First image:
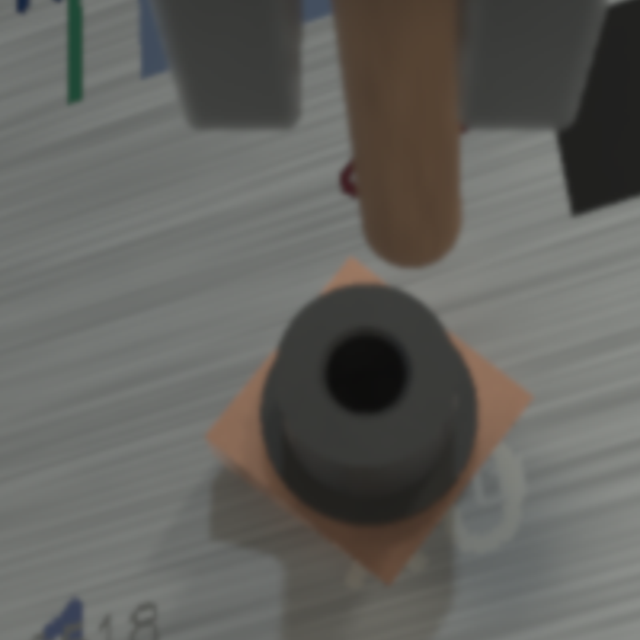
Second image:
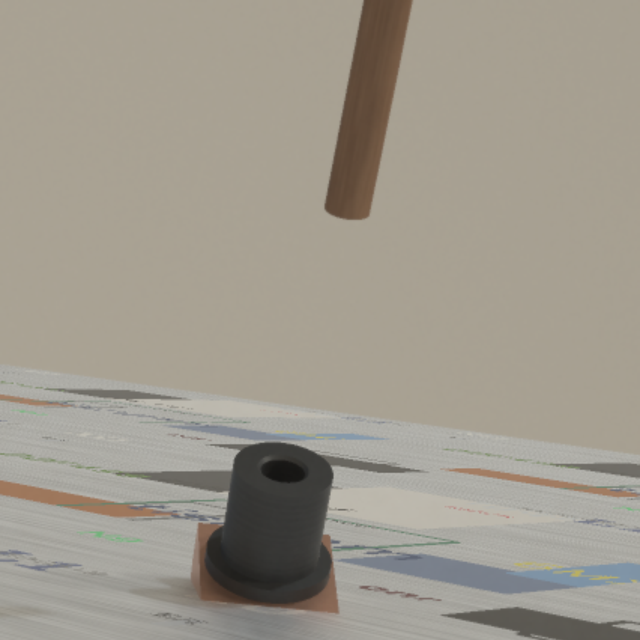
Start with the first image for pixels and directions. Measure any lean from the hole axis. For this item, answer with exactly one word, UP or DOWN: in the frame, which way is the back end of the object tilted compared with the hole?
UP
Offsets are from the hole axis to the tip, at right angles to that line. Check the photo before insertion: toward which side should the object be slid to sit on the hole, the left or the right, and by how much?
The left, 3.6 mm
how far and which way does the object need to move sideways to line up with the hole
3.6 mm left
